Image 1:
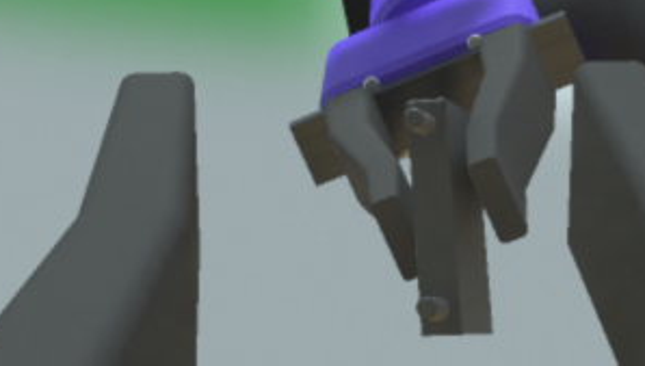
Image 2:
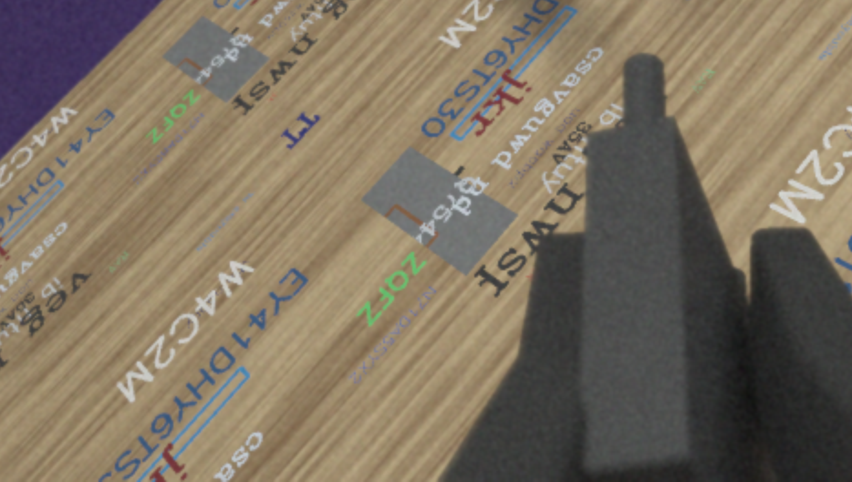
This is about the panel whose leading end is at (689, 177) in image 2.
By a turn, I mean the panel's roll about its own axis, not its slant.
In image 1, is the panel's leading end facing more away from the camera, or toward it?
toward
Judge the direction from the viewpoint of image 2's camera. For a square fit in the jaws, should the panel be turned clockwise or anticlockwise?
clockwise
